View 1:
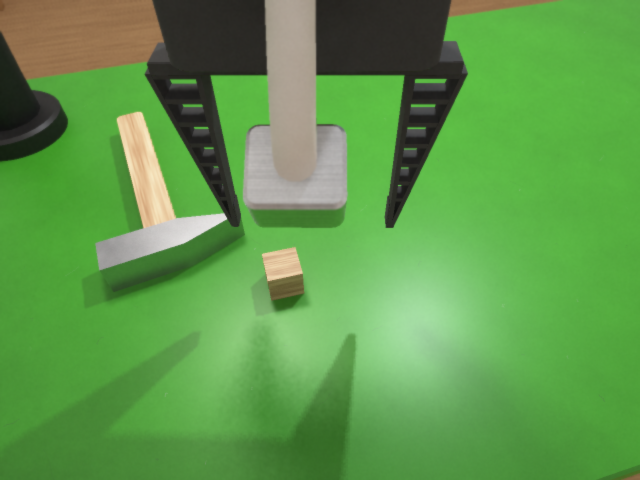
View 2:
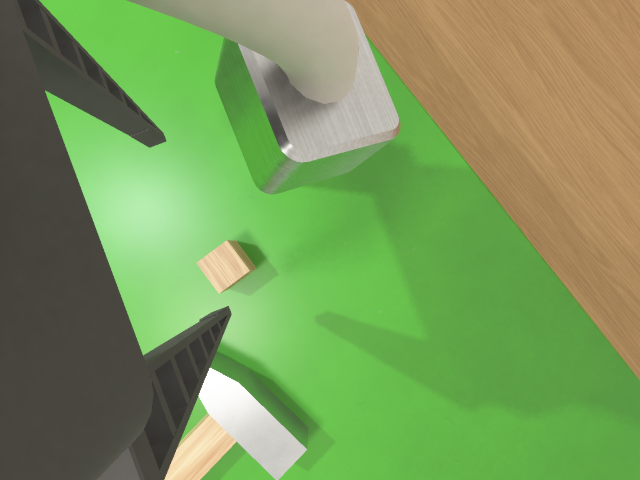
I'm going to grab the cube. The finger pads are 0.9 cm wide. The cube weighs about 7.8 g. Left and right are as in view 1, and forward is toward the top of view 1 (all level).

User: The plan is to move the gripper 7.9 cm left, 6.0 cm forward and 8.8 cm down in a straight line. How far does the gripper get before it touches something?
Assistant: About 6.7 cm
